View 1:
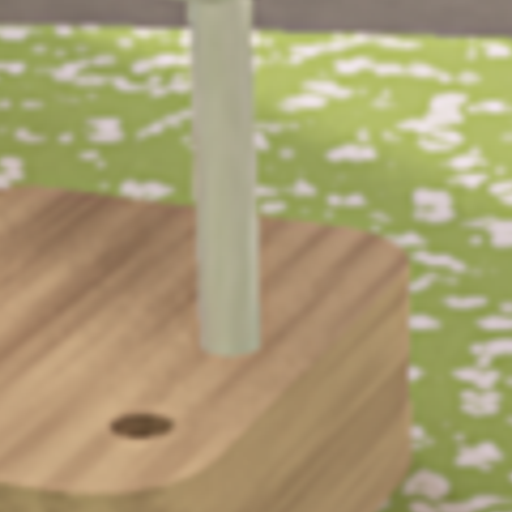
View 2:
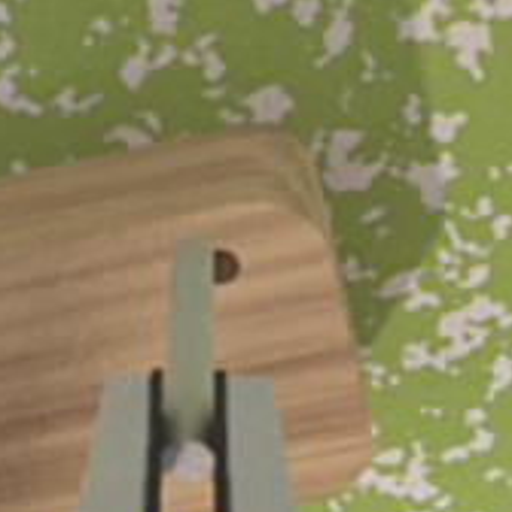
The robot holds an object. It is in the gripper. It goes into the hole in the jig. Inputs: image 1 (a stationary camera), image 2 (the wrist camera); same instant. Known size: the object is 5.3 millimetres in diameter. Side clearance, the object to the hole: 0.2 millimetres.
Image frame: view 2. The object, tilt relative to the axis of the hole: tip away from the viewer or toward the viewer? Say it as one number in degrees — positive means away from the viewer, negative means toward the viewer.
0.3
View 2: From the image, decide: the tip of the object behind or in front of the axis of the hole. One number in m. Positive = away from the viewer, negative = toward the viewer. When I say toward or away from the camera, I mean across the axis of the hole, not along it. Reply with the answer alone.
-0.0077
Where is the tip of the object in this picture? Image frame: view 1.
(230, 344)
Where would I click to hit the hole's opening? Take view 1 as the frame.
(142, 425)
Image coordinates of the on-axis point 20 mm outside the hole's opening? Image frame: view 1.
(130, 216)
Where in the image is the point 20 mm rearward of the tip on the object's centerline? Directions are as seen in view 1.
(223, 128)
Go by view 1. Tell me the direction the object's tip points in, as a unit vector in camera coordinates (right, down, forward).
[-0.03, 0.88, 0.47]
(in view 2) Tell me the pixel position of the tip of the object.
(192, 252)
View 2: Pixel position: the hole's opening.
(219, 267)
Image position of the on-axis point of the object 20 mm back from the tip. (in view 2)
(190, 344)
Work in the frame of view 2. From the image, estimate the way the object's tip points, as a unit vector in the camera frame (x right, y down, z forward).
[-0.01, -0.56, 0.83]
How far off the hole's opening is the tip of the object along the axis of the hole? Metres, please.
0.0086 m
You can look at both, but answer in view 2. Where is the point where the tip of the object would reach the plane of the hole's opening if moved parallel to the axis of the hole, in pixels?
(193, 218)
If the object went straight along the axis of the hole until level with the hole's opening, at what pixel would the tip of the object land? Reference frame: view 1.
(233, 431)
